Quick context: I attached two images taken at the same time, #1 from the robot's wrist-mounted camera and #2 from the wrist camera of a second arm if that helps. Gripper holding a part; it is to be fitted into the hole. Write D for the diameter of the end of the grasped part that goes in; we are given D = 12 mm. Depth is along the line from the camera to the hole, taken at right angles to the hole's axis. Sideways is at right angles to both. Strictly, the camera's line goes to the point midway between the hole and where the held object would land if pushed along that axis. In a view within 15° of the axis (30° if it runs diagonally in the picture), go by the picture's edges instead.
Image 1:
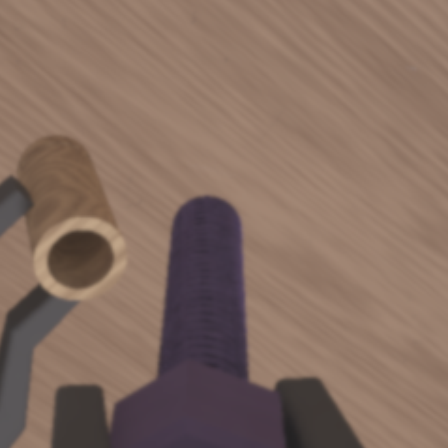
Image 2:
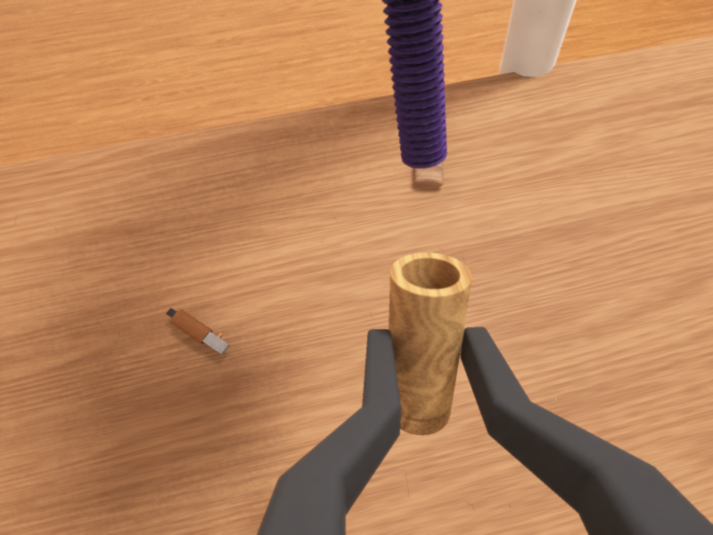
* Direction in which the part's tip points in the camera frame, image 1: [0.16, -0.47, 0.87]
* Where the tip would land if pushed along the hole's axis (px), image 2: (419, 225)
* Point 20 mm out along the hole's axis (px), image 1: (95, 312)
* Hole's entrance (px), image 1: (80, 259)
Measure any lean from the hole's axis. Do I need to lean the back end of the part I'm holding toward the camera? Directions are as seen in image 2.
No.
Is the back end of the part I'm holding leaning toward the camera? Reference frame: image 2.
Yes.
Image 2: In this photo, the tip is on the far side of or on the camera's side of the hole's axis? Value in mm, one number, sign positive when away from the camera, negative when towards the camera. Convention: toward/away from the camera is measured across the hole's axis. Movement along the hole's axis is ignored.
24.4
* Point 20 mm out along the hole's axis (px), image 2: (438, 190)
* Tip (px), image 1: (206, 225)
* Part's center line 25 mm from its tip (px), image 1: (204, 300)
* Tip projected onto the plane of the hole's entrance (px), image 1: (180, 181)
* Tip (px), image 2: (424, 156)
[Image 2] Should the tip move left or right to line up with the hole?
Right
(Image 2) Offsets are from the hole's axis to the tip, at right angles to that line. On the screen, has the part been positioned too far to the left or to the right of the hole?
It has been positioned too far to the left.
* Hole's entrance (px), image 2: (430, 272)
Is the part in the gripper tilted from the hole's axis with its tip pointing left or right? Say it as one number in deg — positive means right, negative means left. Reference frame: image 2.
7
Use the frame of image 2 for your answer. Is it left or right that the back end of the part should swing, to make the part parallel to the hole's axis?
Right
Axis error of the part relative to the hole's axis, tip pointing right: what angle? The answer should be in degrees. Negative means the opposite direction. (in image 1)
15
